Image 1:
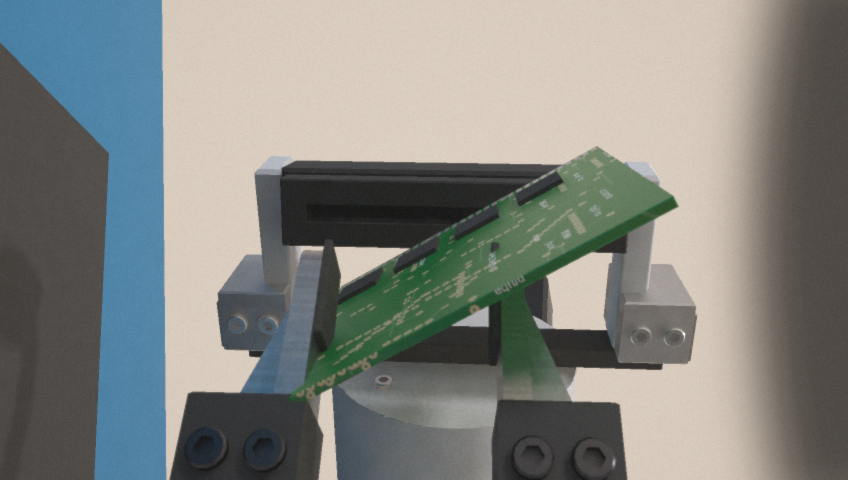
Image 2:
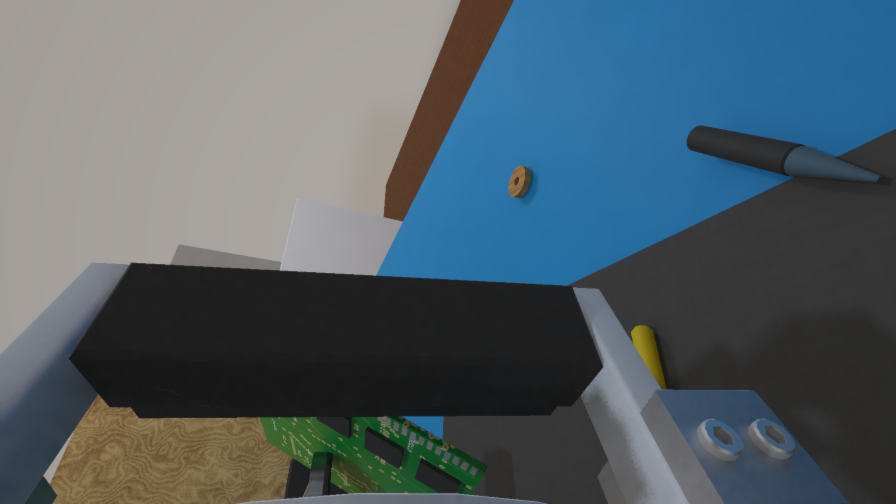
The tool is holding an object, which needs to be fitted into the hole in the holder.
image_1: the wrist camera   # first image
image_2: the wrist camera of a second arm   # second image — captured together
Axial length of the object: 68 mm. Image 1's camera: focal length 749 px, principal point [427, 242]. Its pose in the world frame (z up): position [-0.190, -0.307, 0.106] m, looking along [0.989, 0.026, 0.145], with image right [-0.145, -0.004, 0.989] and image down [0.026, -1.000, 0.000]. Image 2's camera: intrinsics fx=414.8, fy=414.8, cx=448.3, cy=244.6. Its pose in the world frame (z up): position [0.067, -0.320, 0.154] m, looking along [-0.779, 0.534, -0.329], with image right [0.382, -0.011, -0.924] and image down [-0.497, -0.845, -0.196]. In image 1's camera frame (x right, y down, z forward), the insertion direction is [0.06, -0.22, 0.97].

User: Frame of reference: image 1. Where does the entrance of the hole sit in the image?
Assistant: [452, 216]

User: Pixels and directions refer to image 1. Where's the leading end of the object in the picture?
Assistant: [466, 221]

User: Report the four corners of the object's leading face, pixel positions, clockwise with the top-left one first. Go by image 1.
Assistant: [346, 283], [591, 148], [595, 155], [349, 289]

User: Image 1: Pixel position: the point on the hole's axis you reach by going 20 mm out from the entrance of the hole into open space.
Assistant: [449, 234]

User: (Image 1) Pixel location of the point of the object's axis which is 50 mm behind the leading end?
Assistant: [459, 282]

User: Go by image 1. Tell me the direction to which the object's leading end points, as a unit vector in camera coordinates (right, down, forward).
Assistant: [0.07, -0.22, 0.97]

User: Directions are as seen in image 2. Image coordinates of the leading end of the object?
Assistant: [348, 390]

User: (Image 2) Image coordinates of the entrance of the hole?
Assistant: [364, 380]

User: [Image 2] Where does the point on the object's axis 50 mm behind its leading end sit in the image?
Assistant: [349, 471]

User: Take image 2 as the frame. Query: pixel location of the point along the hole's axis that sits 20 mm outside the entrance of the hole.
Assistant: [361, 421]

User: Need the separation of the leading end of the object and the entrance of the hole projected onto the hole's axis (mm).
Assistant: 3.0 mm

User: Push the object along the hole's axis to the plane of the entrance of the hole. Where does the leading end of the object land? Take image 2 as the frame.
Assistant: [348, 383]

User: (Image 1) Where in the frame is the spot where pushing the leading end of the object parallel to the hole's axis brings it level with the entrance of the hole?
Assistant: [466, 218]

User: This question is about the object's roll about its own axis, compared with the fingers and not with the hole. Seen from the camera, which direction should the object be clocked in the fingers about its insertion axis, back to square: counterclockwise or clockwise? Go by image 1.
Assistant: clockwise

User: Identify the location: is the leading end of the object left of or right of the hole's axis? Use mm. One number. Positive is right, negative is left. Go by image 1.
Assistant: 3.2

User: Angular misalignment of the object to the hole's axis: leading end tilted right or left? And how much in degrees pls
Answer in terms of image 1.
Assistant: Right, 1°

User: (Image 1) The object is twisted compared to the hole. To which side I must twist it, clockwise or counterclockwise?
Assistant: Clockwise

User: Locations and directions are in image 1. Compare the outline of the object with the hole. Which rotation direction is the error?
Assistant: Counterclockwise
